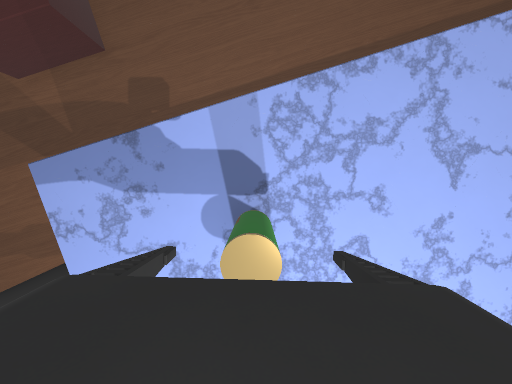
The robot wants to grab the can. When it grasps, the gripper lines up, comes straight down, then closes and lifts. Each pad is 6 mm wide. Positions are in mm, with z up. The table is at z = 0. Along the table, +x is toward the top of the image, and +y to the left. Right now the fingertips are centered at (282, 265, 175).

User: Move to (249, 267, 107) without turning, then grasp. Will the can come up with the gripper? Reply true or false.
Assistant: true
